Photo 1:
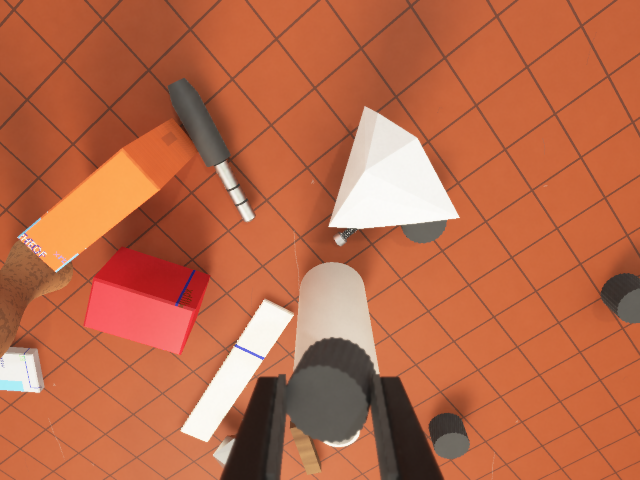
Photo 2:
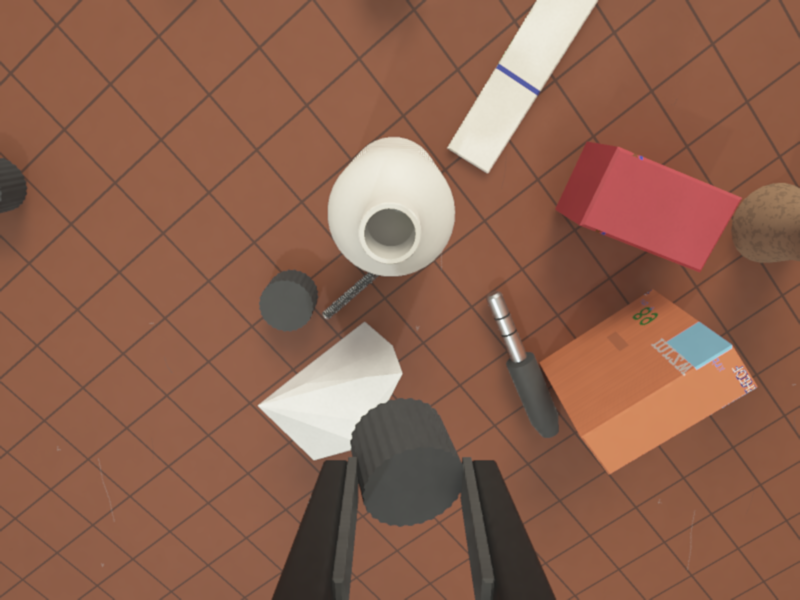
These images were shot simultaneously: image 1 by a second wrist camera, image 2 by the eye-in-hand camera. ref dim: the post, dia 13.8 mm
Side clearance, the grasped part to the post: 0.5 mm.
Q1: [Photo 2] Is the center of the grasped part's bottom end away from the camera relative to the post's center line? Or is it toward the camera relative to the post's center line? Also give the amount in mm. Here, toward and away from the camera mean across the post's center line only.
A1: away, 39.2 mm
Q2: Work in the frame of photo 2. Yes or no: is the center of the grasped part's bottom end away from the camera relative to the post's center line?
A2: yes
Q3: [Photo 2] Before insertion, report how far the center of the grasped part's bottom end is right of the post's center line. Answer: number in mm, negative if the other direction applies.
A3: 2.6
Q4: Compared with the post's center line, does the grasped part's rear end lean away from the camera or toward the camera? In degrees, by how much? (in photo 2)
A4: away, 9 degrees
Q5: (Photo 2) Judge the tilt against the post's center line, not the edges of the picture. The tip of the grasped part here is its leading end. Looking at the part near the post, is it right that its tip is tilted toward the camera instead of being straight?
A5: Yes
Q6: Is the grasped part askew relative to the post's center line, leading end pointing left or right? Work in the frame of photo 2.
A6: left
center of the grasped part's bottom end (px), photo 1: [337, 372]
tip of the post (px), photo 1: [338, 432]
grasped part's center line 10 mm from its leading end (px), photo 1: [329, 393]
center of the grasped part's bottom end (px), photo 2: [397, 436]
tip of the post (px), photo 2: [389, 234]
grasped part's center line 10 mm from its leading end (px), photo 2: [408, 470]
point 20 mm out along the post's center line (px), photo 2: [388, 256]
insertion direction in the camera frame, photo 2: [0.00, -0.31, 0.95]
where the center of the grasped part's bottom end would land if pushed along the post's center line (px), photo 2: [397, 396]
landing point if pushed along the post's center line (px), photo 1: [335, 332]
